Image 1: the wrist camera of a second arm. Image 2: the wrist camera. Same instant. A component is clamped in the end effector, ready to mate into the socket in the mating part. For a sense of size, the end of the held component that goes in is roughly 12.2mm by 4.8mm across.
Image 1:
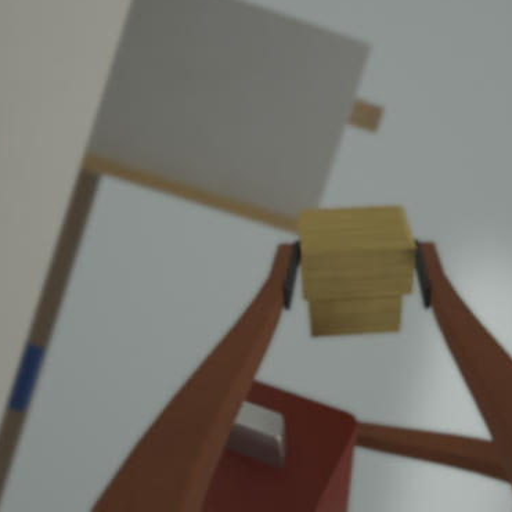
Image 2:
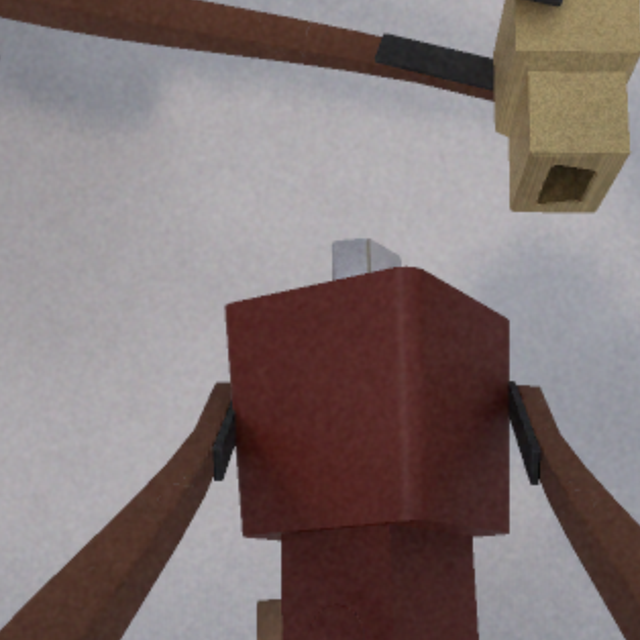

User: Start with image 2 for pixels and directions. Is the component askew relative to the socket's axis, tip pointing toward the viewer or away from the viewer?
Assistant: away
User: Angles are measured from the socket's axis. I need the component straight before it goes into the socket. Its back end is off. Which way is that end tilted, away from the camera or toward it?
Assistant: Toward the camera.
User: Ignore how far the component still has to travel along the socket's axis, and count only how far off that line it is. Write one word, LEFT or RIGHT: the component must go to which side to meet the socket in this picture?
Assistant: RIGHT
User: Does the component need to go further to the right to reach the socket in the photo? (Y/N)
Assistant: Y
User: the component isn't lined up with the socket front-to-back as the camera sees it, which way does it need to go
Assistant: forward, toward the camera
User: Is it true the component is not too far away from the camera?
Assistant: No
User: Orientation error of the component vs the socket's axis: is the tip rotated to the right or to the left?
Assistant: left
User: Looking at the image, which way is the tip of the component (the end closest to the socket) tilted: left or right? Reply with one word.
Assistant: left
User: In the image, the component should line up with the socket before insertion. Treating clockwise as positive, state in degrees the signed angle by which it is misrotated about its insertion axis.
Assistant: -29.3°
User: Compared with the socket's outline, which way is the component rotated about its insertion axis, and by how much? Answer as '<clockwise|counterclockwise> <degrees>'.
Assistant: counterclockwise 29.3
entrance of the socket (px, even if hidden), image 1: (352, 318)
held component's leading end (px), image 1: (254, 416)
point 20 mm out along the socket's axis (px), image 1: (350, 387)
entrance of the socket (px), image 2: (566, 187)
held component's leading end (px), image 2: (369, 250)
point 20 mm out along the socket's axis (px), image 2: (572, 359)
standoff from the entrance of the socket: 1.5 mm
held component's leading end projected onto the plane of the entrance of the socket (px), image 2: (370, 240)
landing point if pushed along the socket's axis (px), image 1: (254, 411)
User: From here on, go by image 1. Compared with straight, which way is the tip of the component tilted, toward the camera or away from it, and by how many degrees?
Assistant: Toward the camera, 3.0°
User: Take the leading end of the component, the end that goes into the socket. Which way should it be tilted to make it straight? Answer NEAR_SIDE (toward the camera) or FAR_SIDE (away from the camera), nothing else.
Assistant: FAR_SIDE
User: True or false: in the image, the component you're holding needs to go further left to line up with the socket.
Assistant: False
